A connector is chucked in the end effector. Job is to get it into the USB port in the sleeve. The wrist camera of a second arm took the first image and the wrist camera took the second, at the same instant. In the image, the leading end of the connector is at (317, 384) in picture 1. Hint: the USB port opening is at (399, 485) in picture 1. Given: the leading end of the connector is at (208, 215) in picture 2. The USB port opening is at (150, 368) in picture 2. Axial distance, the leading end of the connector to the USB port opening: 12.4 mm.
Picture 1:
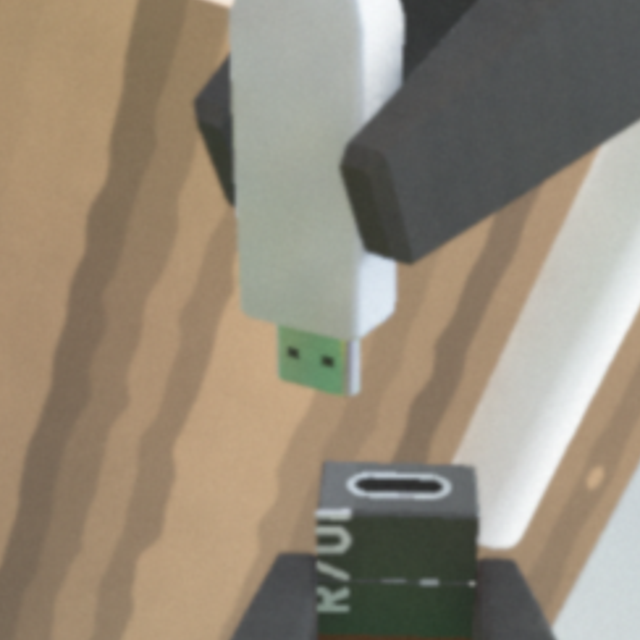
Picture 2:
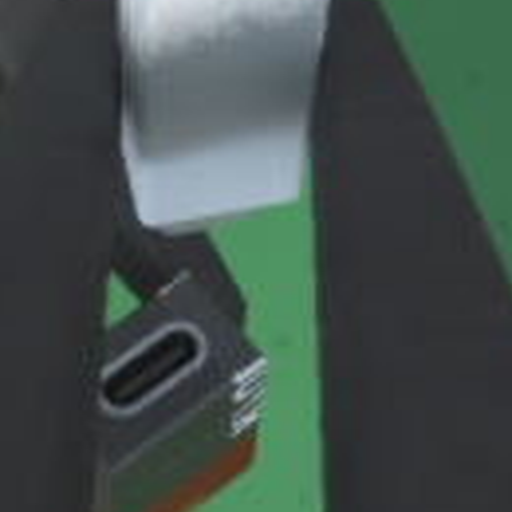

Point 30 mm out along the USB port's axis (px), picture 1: (409, 191)
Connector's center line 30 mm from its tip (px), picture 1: (316, 47)
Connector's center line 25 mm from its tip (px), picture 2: (219, 37)
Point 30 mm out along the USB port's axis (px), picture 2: (151, 188)
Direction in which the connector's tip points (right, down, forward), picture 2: [-0.04, 0.56, 0.83]
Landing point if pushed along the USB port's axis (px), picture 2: (204, 286)
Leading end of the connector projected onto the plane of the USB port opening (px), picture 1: (318, 499)

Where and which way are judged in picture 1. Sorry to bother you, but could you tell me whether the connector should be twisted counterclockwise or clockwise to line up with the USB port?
Counterclockwise

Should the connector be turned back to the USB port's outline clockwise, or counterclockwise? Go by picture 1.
counterclockwise

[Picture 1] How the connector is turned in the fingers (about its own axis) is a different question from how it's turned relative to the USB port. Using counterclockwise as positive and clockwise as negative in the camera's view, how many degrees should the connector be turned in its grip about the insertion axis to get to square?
-14°

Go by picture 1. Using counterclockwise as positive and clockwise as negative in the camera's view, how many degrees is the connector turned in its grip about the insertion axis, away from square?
+14°

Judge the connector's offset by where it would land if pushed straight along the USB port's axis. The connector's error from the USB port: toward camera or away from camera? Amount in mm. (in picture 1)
Toward camera, 2.9 mm.

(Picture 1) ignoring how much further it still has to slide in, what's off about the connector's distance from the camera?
it's too close

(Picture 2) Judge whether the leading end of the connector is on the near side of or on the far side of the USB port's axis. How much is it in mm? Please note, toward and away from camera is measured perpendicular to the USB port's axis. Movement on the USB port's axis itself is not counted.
Far side, 7.4 mm

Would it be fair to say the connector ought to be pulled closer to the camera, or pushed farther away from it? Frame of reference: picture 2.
pulled
